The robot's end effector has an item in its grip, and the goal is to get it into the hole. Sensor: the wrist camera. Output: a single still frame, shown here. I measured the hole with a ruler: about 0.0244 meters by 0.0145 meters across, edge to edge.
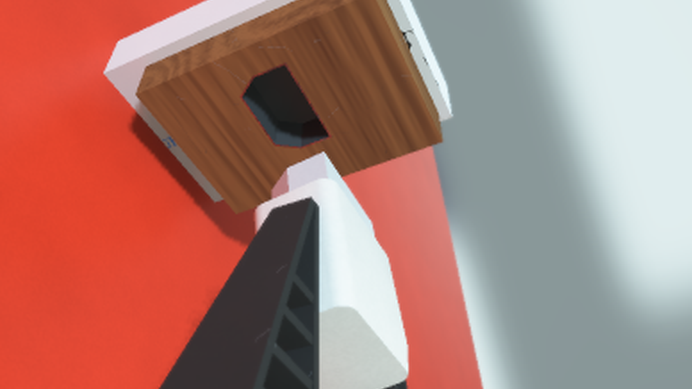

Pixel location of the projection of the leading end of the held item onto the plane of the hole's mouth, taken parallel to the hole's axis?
(324, 95)

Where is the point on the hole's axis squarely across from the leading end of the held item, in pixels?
(271, 218)

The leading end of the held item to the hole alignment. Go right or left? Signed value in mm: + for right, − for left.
-10.1

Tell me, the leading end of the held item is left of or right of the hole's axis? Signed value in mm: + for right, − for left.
10.1

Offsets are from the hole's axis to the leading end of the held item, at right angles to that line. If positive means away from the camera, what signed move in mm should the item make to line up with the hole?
+6.5 mm

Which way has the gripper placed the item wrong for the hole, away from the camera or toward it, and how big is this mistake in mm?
Toward the camera, 6.5 mm.

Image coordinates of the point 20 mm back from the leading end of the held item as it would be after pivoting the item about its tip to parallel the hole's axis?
(316, 274)

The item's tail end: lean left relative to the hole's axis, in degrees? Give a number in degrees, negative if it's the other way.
-7

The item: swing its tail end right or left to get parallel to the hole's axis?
left

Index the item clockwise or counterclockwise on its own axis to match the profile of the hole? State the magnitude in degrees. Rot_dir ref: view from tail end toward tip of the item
0°

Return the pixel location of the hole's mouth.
(283, 111)

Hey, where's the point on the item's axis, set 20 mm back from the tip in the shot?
(329, 273)

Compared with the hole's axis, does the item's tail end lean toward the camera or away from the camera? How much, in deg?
1° toward

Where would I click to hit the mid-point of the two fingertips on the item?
(337, 263)

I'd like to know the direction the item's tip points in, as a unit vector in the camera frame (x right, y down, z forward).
[-0.14, -0.71, 0.69]

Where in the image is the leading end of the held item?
(319, 201)

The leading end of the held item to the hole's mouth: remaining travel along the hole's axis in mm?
38.5 mm
